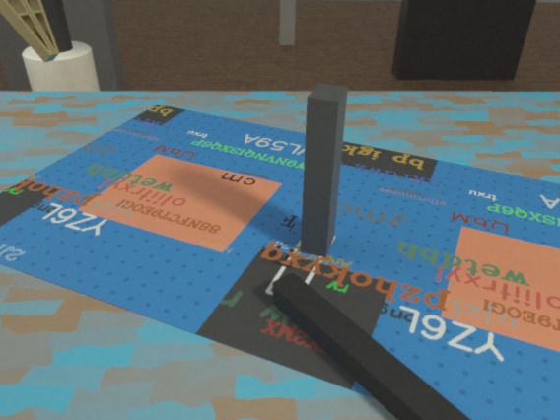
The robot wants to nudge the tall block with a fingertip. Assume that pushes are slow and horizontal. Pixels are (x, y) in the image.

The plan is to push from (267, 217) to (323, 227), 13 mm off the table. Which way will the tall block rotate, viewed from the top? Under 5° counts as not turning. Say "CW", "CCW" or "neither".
CW
